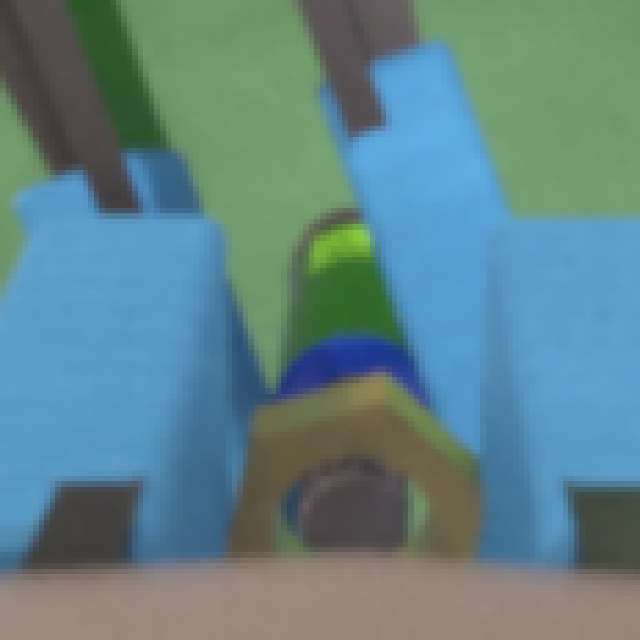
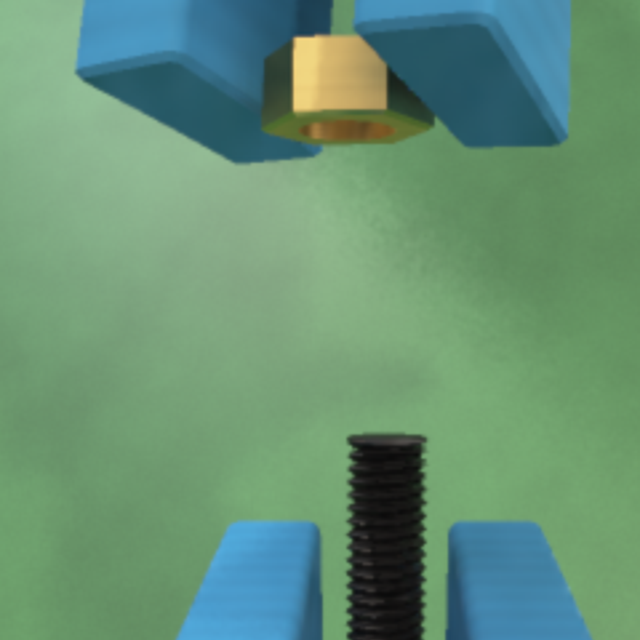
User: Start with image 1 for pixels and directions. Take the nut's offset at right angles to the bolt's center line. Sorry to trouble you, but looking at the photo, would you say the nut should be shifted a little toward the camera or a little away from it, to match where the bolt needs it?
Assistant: away

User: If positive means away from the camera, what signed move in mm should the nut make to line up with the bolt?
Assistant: +8.1 mm
